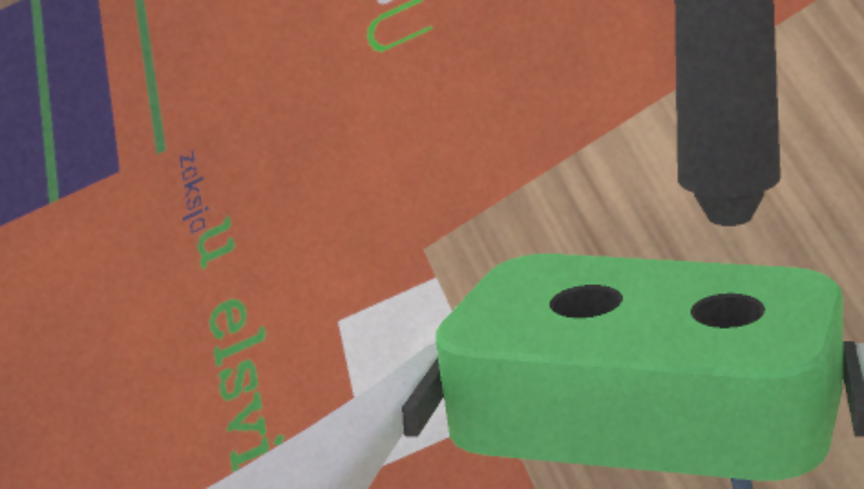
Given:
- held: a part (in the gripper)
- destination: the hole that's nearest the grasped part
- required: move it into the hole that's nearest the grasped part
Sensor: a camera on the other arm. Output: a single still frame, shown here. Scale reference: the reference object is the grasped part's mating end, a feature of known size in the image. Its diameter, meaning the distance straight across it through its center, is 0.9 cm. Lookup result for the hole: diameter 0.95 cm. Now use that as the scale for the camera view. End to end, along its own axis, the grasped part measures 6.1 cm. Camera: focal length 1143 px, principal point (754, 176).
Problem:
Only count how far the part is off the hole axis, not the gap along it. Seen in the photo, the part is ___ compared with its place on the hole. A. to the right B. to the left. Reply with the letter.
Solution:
A

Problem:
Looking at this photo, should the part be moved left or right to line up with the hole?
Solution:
It should be moved left.

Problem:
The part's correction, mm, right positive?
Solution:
-0.8 mm

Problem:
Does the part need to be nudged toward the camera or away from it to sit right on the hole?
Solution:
Away from it

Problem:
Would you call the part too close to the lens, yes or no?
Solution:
Yes

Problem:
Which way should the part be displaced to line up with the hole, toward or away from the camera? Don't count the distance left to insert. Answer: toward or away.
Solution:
away
